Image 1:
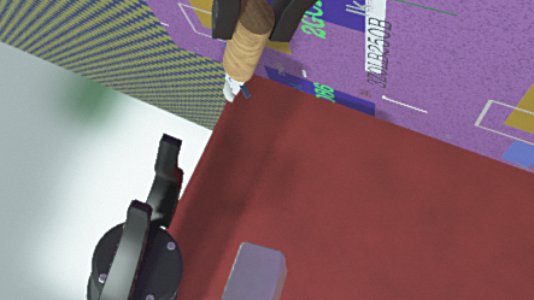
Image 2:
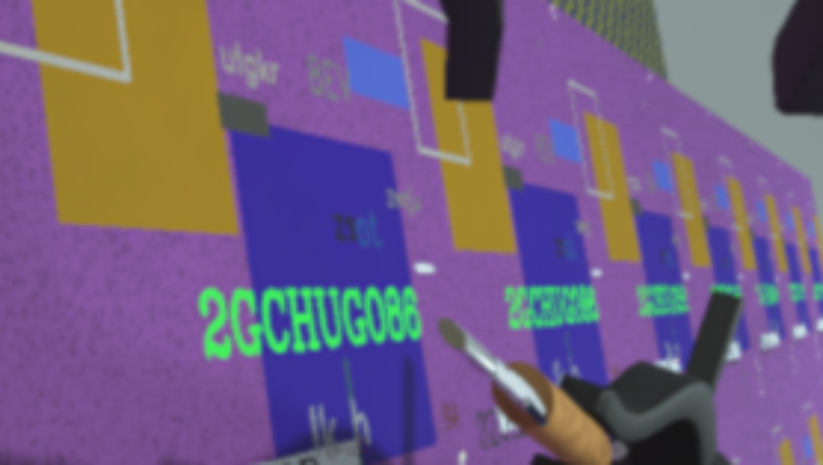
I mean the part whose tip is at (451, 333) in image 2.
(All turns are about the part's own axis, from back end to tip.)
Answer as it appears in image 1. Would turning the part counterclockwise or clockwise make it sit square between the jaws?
Clockwise
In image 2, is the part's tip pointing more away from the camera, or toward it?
Toward
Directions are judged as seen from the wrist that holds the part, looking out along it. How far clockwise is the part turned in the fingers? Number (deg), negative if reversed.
-28.7
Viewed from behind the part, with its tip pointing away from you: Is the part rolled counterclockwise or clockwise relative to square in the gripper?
Counterclockwise
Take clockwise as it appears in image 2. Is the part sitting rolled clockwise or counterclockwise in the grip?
Clockwise
